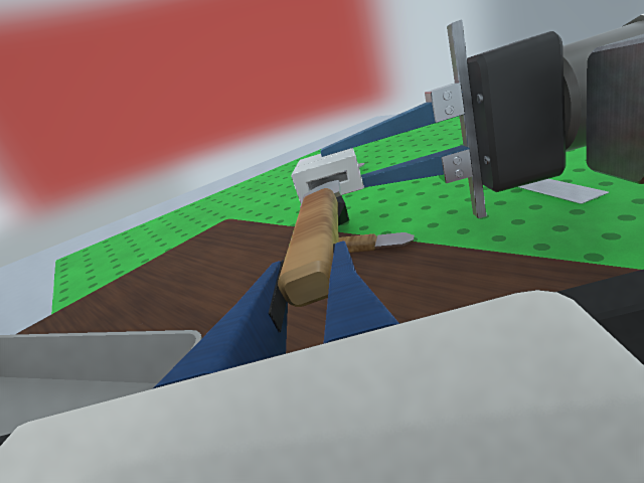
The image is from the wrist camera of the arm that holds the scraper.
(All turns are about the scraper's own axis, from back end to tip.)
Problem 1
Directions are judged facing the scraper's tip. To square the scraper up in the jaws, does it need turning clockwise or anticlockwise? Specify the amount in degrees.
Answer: 4 degrees anticlockwise
